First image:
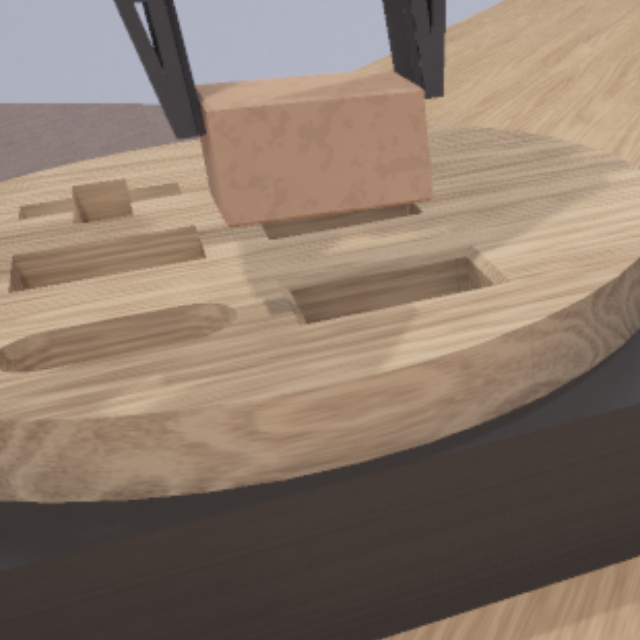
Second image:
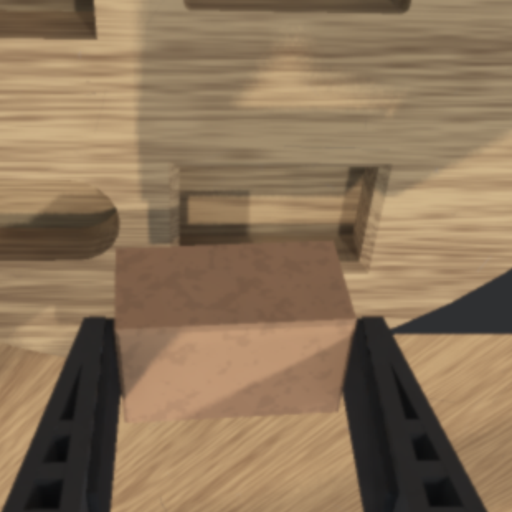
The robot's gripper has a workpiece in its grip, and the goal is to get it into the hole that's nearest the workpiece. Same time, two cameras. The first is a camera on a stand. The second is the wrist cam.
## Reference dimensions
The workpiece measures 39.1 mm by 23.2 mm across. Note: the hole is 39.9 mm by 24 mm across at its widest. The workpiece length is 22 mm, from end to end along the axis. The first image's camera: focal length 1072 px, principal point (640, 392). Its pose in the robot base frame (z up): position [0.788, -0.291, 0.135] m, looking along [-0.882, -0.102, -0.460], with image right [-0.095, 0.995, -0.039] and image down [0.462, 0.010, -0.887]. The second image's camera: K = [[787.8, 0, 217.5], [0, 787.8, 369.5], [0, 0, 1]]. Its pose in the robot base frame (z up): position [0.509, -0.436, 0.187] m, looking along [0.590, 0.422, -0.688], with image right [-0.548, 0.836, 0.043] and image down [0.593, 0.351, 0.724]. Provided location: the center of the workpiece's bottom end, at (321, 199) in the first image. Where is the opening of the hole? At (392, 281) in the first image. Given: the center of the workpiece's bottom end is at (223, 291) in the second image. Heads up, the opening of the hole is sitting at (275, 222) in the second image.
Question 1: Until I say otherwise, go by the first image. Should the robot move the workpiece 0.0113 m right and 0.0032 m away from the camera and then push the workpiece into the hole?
No. Swing the workpiece's back end 2° left, pivoting on its leading end. Then make that move, and guide it straight in.
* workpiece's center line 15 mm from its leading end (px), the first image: (311, 123)
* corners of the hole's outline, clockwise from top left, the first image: (287, 281), (465, 248), (499, 281), (308, 320)
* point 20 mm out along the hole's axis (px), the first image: (378, 190)
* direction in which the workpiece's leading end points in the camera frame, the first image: [0.00, 0.89, 0.45]
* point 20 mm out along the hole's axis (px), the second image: (285, 284)
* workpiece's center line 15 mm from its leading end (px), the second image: (230, 346)
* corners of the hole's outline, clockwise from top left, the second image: (178, 171), (380, 172), (360, 267), (179, 267)
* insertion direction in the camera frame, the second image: [-0.04, -0.72, 0.69]
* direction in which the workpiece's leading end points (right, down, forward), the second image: [-0.08, -0.72, 0.68]
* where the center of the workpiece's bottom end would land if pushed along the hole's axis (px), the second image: (218, 226)
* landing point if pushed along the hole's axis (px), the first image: (338, 294)
